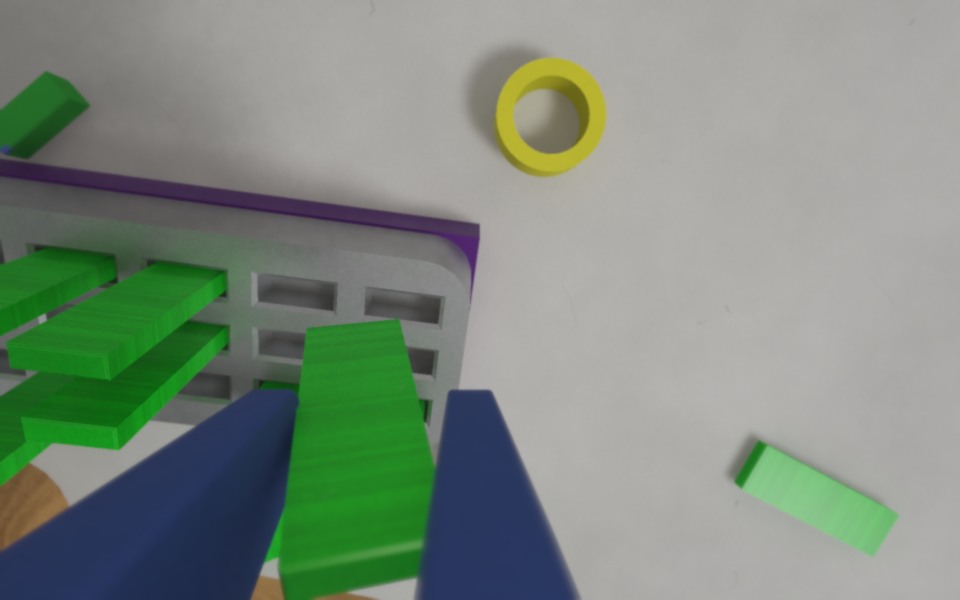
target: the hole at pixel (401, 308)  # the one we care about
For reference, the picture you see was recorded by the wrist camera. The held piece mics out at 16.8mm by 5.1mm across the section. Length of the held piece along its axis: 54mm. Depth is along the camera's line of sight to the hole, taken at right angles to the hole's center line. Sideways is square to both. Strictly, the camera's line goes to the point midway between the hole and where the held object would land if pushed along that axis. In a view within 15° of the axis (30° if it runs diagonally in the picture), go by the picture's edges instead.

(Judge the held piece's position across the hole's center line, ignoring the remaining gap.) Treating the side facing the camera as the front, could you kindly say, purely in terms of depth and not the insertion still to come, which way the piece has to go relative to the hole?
Toward the back
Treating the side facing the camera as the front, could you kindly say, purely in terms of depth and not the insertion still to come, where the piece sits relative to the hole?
In front of it
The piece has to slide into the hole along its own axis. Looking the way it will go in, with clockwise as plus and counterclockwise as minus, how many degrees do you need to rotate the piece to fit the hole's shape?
+8°
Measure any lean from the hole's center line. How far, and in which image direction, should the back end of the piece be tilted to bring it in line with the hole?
13° to the left
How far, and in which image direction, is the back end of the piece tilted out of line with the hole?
13° to the right
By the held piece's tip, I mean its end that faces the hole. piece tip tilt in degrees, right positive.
-13
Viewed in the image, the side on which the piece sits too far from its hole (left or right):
Left
